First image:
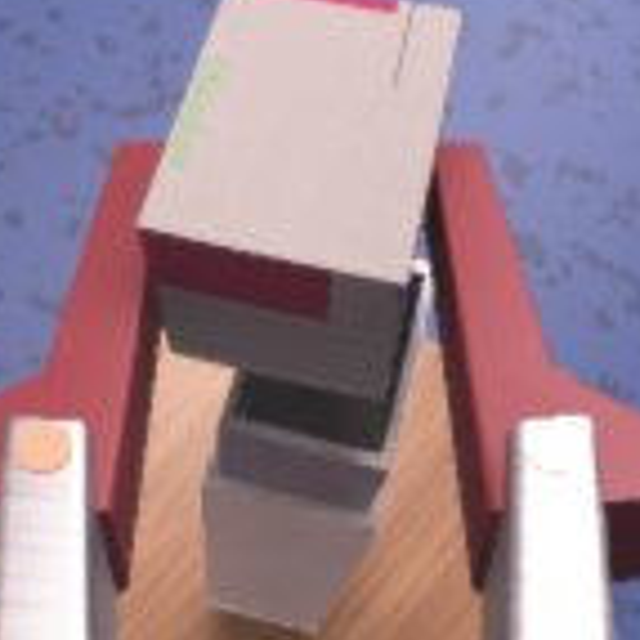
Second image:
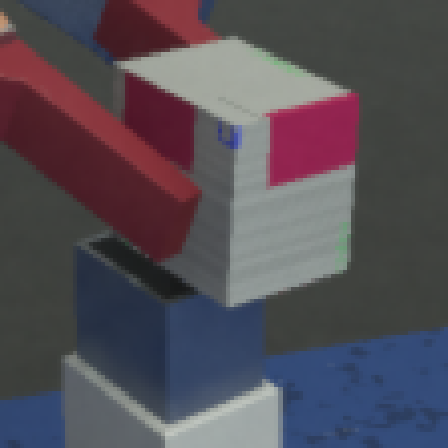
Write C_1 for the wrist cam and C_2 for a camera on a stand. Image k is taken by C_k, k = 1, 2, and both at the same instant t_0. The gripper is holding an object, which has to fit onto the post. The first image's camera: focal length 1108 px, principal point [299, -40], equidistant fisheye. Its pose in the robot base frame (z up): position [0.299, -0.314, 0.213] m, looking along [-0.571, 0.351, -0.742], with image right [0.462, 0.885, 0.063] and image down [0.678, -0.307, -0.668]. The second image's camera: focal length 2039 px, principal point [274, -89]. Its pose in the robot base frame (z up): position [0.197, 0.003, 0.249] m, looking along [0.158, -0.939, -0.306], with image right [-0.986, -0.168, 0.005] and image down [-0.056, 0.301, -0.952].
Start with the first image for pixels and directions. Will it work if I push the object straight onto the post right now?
No. Tilt the object's tail end 4° right, pivoting on its lower end. Shift the object 4.5 mm right and 8.9 mm closer to the camera. Then slide it straight on.
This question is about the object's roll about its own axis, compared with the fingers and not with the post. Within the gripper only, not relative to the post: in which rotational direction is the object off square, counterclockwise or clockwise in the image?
Clockwise
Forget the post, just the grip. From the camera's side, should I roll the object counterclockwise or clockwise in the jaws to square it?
counterclockwise
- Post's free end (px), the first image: [332, 343]
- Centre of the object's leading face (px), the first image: [308, 257]
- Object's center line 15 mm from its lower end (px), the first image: [309, 190]
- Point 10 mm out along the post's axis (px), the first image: [341, 307]
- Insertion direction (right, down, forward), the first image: [-0.06, 0.67, 0.74]
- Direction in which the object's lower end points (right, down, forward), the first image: [0.00, 0.68, 0.73]
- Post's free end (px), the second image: [168, 255]
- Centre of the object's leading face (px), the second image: [226, 253]
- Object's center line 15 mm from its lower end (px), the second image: [231, 164]
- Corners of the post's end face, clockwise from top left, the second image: [73, 242], [169, 210], [265, 269], [166, 305]
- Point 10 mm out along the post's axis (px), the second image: [167, 198]
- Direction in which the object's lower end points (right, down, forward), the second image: [-0.06, 0.96, 0.27]
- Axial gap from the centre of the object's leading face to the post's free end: 2.4 mm
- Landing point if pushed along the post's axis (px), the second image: [226, 266]
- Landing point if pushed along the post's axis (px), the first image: [307, 266]
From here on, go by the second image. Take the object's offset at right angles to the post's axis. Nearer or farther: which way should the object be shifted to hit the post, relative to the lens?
Farther
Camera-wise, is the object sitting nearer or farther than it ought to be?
nearer
